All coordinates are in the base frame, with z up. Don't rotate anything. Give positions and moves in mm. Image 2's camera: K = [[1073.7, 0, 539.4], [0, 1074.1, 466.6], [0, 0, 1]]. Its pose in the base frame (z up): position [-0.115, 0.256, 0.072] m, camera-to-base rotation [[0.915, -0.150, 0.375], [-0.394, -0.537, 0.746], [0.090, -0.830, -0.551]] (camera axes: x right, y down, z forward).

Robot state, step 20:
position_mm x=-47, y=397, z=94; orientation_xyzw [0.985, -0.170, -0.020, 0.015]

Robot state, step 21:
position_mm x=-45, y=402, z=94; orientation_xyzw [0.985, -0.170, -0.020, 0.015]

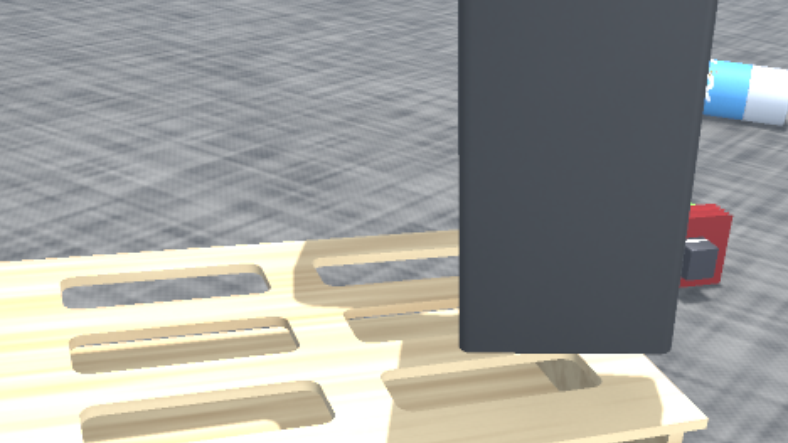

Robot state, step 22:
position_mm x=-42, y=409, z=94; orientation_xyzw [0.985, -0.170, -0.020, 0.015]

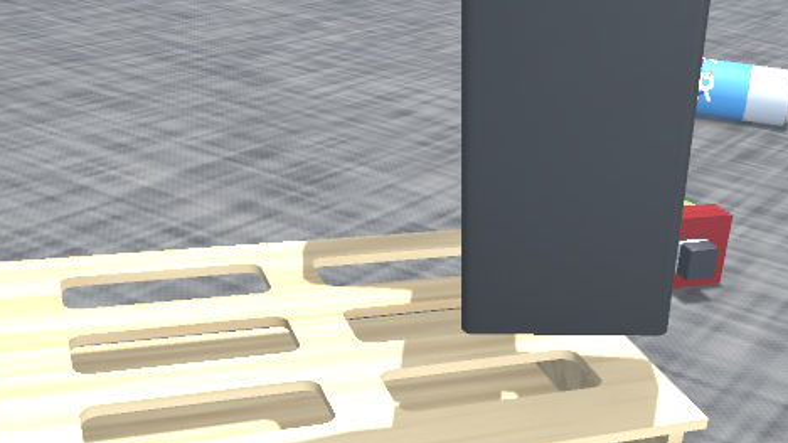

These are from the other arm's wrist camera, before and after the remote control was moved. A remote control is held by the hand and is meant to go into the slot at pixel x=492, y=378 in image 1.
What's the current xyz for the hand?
x=-42, y=409, z=94
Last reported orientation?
[0.985, -0.170, -0.020, 0.015]
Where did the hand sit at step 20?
x=-47, y=397, z=94
